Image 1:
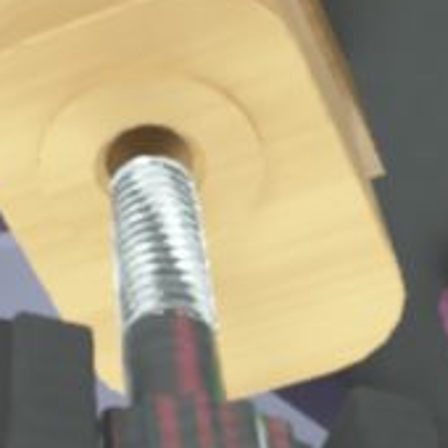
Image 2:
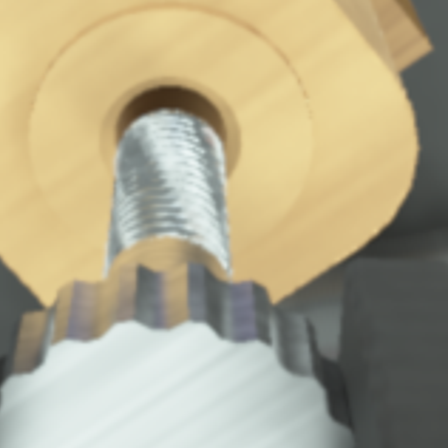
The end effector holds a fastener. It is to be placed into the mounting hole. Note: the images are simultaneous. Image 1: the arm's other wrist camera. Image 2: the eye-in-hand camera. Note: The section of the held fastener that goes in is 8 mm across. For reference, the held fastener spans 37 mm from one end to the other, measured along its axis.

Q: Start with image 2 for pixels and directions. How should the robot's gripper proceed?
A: It's lined up and straight, so slide it straight in.
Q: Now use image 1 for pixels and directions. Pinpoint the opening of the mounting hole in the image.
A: (150, 169)
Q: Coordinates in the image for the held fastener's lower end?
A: (152, 188)
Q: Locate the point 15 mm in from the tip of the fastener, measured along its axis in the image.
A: (165, 312)
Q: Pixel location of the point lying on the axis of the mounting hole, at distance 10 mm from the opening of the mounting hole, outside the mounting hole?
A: (158, 245)
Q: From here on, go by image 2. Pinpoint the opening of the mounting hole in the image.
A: (170, 142)
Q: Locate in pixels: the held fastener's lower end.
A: (170, 157)
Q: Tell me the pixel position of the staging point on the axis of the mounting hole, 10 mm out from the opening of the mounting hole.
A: (169, 206)
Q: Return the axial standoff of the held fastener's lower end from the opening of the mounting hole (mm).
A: 2.6
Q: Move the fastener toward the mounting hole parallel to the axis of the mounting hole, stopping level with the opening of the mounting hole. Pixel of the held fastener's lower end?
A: (170, 142)
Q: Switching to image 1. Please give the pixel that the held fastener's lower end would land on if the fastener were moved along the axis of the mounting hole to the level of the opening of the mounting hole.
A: (150, 169)
